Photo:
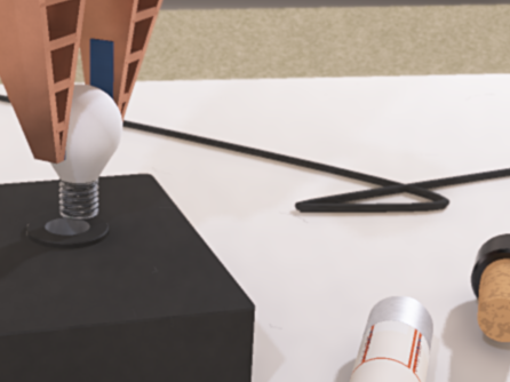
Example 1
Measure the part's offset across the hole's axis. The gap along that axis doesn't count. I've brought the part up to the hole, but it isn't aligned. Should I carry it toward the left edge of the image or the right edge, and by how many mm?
The left edge, 3.5 mm
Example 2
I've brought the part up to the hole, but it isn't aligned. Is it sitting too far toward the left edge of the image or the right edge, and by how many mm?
The right edge, 3.5 mm
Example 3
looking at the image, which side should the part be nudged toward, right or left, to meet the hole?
left
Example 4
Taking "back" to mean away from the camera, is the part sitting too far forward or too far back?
too far back
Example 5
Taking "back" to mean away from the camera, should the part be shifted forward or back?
forward
